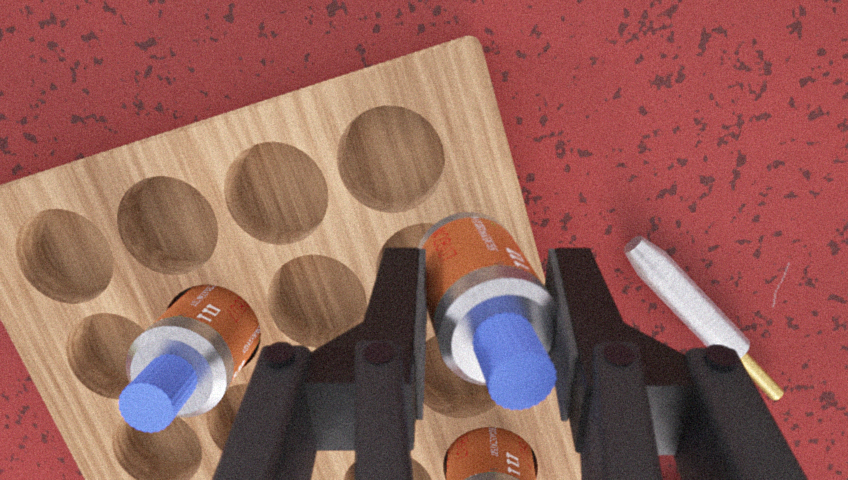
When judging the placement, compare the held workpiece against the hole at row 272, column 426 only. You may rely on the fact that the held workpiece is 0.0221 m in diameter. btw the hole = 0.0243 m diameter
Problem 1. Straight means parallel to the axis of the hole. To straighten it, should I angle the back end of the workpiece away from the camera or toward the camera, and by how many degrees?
Toward the camera, 6.2 degrees
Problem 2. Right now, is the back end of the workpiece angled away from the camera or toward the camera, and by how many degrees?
Away from the camera, 6.2 degrees
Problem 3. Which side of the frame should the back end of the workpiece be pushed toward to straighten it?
Left
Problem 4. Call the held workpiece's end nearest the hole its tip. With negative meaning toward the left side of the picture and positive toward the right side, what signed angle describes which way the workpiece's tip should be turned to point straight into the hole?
+12.5°
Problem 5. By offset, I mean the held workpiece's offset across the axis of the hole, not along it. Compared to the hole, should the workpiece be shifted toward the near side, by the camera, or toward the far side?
Toward the far side, 7.7 mm.
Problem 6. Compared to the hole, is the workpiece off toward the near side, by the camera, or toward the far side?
Toward the near side, 7.7 mm.
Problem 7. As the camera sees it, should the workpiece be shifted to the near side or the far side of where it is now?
the far side
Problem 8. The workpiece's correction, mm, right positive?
-7.8 mm
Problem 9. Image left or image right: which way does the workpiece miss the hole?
Image right
